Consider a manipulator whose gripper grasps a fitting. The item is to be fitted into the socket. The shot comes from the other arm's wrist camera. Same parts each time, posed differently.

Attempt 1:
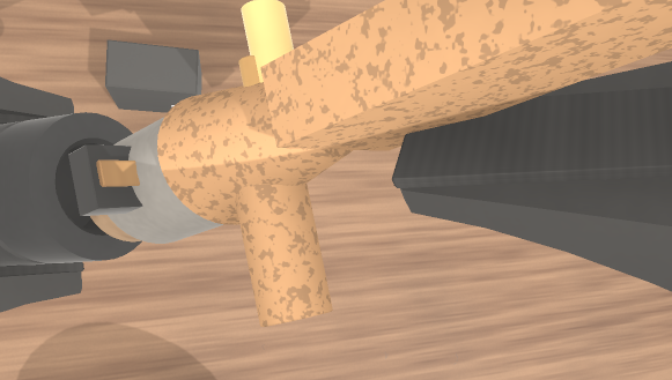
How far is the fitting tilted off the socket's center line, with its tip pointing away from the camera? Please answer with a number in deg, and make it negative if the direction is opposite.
16
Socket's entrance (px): (100, 186)

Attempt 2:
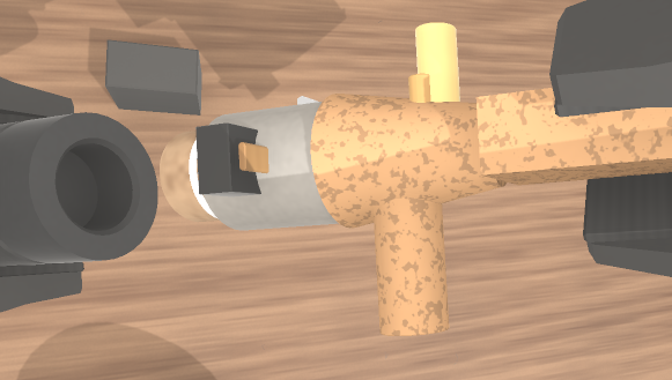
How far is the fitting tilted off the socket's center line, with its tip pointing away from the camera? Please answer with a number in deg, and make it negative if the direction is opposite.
0
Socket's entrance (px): (100, 186)

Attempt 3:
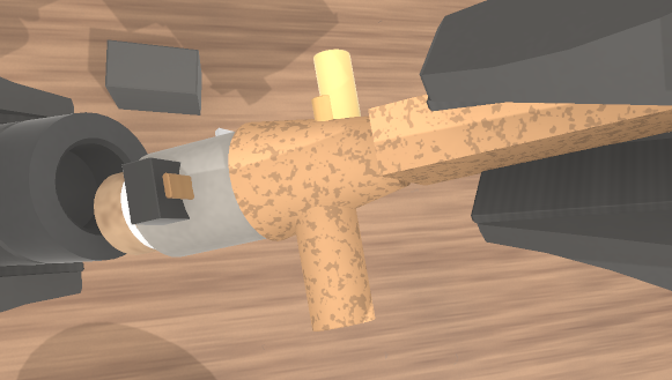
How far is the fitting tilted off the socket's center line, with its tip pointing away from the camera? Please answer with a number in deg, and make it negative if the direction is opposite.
-4
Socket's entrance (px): (100, 186)

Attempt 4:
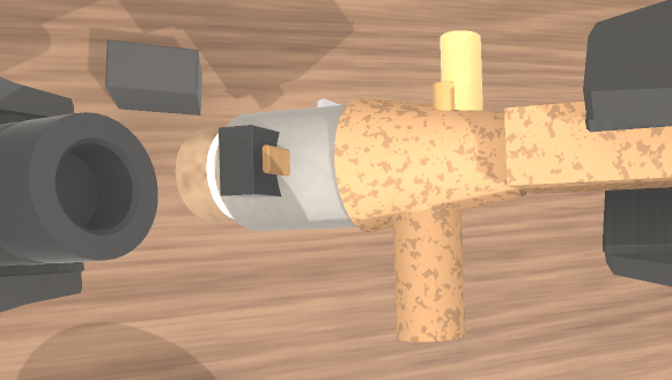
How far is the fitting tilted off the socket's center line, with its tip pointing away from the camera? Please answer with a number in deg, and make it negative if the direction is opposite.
-1
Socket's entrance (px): (100, 186)

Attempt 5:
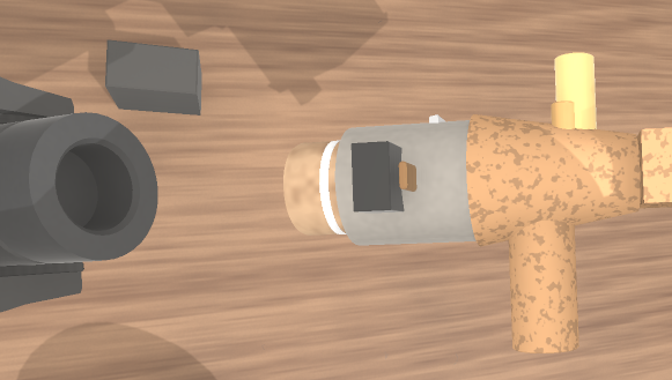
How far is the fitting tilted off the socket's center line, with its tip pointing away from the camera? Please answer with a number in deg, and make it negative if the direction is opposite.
-8
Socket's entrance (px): (100, 186)

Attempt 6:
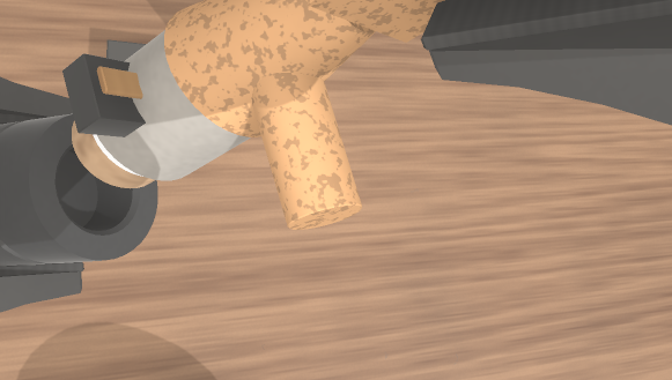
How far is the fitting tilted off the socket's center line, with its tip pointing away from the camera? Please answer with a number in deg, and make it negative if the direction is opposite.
8
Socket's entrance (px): (100, 186)

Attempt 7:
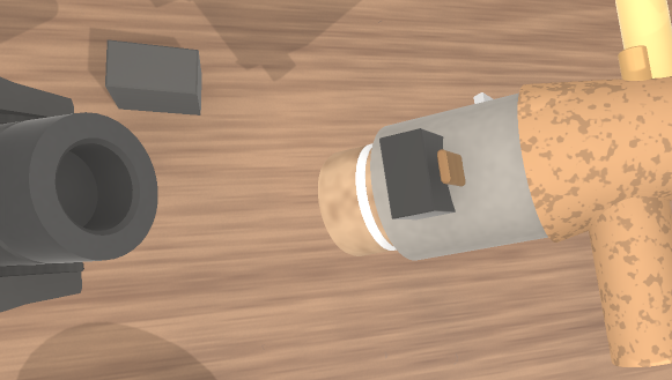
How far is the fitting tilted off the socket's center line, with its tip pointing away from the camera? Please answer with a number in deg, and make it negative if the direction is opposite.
0
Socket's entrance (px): (100, 186)
